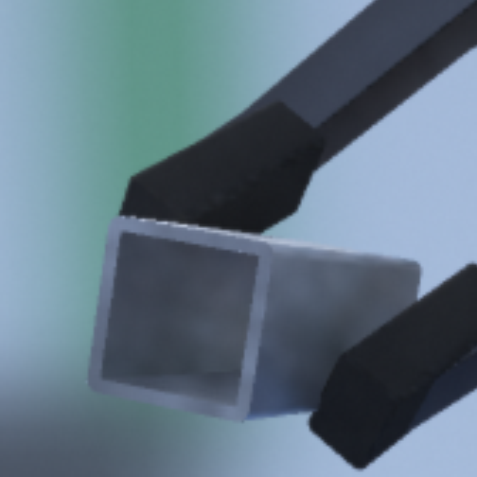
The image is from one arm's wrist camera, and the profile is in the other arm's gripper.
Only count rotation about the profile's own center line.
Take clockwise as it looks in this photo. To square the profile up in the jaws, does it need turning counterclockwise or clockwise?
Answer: clockwise

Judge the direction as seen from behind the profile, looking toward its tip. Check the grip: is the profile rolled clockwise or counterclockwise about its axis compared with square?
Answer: clockwise

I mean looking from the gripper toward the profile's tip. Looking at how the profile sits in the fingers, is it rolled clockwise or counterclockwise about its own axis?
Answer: clockwise

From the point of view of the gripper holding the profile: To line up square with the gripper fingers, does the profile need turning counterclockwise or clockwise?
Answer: counterclockwise
